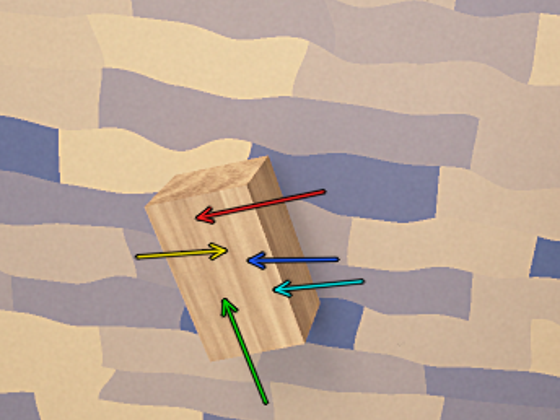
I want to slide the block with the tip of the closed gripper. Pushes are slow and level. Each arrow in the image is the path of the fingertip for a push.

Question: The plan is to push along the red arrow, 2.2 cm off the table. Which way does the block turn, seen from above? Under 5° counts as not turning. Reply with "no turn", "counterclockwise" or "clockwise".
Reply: counterclockwise
